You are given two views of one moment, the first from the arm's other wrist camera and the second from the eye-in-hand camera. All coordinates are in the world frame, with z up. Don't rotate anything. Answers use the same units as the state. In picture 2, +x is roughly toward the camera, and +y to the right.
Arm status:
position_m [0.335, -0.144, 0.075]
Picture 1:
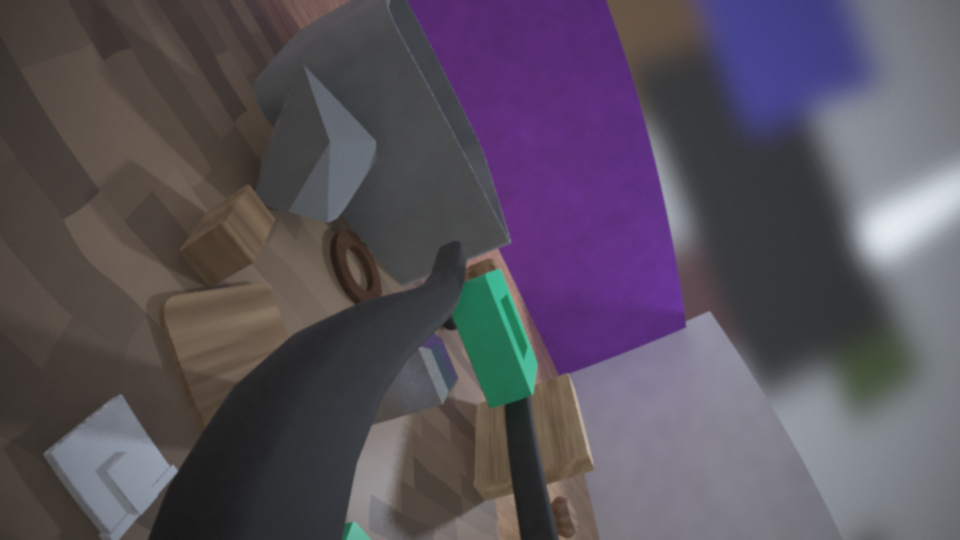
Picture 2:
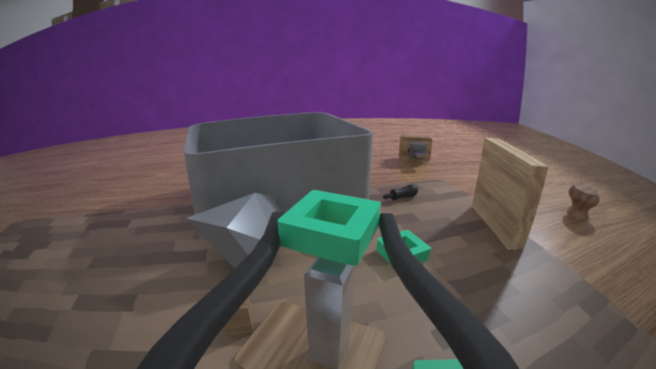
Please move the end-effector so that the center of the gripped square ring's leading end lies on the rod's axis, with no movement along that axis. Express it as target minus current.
[0.007, -0.001, 0.000]

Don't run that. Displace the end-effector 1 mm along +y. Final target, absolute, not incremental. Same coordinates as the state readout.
[0.335, -0.143, 0.075]
